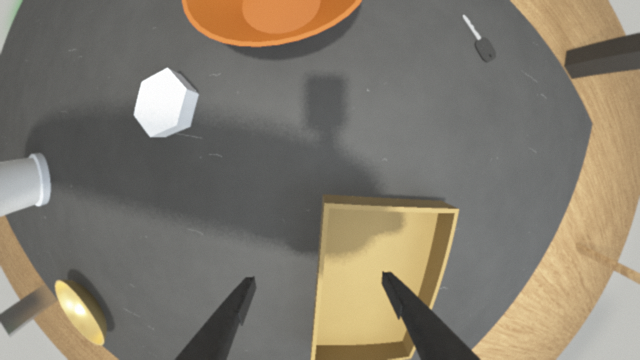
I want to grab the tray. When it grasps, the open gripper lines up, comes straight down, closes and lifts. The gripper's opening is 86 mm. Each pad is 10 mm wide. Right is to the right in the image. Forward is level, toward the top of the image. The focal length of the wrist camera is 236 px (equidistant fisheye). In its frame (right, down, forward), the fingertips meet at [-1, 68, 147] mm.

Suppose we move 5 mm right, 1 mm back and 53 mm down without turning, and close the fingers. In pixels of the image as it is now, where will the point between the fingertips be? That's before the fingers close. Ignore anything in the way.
[322, 249]

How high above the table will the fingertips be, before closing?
22 mm

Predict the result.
It's held firmly, and lifts cleanly.

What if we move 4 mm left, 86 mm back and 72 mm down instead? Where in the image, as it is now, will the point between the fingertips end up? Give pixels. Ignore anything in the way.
[314, 309]

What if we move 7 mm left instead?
[307, 282]

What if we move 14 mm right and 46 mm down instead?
[334, 252]

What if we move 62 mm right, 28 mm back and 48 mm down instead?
[384, 274]

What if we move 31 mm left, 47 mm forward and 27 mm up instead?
[257, 230]

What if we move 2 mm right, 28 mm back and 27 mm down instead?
[320, 291]
